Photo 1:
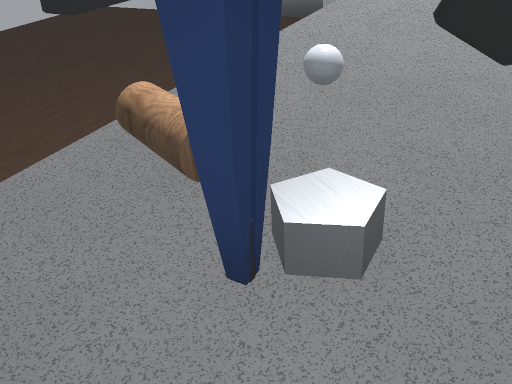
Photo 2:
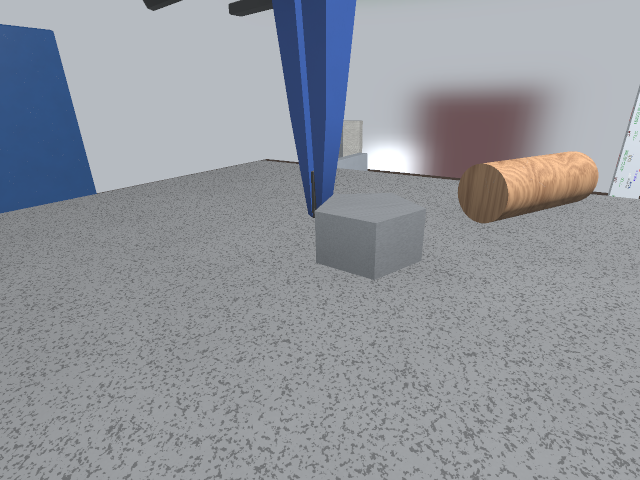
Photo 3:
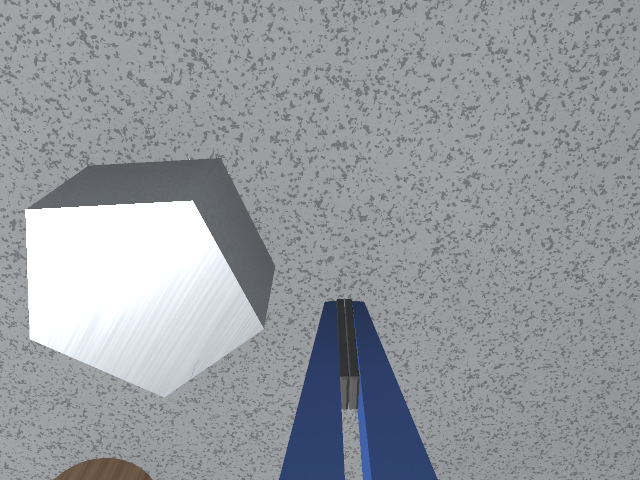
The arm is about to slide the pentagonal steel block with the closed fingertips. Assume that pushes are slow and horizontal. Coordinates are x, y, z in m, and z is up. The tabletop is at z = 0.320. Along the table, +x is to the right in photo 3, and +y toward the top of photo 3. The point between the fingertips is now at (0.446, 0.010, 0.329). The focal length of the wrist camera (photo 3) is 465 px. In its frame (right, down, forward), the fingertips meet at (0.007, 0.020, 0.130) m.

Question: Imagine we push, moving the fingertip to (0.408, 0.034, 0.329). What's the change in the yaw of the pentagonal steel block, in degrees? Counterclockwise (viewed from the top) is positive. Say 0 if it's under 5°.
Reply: 23
